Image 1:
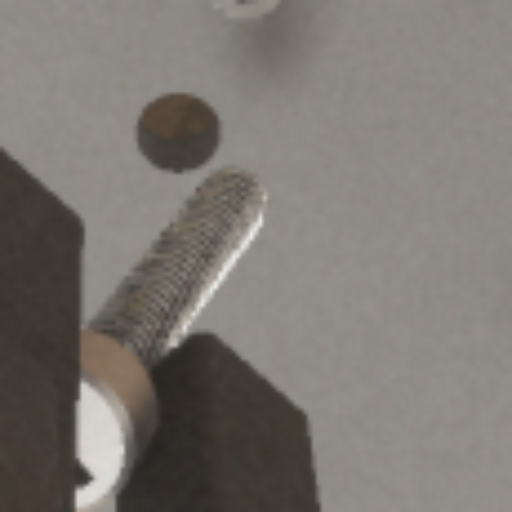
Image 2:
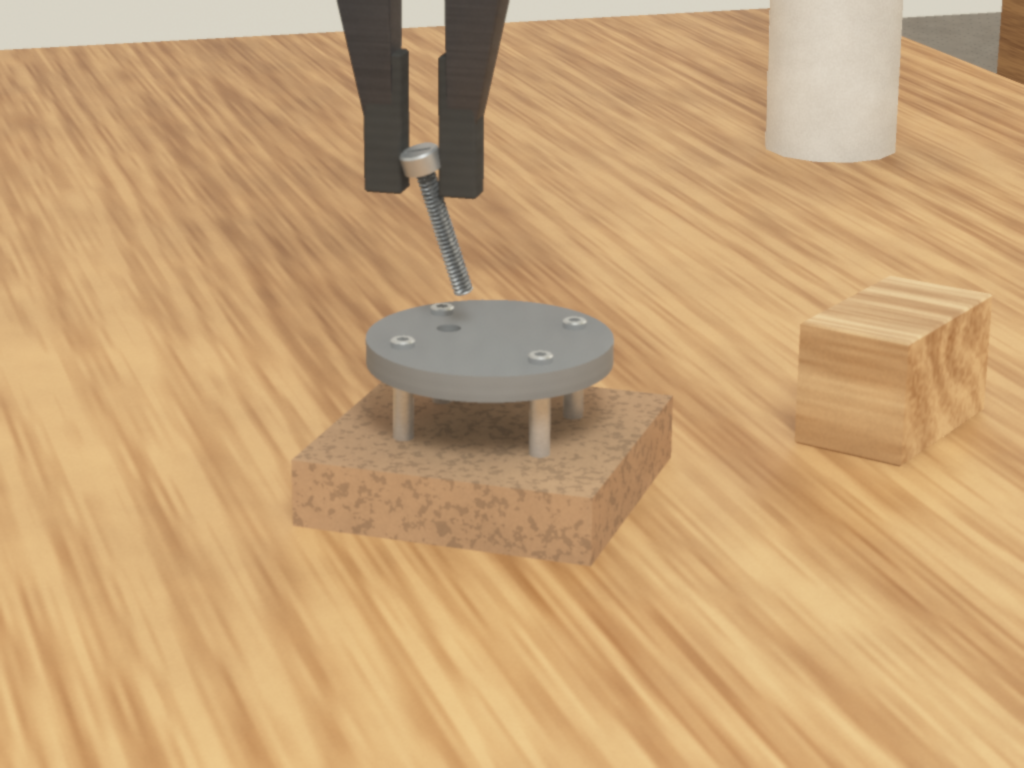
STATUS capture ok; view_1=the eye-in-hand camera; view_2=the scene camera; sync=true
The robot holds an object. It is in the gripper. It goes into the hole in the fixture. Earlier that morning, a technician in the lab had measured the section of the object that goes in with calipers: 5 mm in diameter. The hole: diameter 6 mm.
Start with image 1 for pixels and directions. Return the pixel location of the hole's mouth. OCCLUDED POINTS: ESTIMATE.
(178, 133)

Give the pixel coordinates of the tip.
(234, 199)

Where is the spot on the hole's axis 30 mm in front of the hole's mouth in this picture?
(188, 324)

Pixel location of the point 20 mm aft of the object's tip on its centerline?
(146, 314)

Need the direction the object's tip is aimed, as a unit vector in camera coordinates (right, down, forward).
[0.30, -0.36, 0.88]

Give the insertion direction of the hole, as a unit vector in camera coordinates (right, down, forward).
[-0.01, -0.42, 0.91]

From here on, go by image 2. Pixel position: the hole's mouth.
(448, 328)

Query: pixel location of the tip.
(463, 291)

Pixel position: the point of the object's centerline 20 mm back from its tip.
(439, 217)

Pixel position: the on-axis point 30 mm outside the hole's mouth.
(448, 208)

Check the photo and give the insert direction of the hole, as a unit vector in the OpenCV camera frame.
[-0.01, 0.95, 0.33]

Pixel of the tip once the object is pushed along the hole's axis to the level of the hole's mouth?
(463, 327)

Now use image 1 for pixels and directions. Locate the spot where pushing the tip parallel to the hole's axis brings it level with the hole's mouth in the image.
(229, 147)

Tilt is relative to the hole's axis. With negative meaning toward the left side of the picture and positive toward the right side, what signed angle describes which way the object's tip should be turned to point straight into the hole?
-17°

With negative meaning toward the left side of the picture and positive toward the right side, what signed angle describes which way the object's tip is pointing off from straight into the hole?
+17°

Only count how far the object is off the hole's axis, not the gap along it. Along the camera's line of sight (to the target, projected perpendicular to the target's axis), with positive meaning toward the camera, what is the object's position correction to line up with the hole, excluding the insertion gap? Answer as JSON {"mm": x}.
{"mm": 1}

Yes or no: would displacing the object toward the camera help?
Yes

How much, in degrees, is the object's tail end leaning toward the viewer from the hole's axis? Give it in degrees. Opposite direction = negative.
+4

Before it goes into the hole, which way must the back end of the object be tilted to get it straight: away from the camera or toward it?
The back end must be tilted 4° away from the camera.
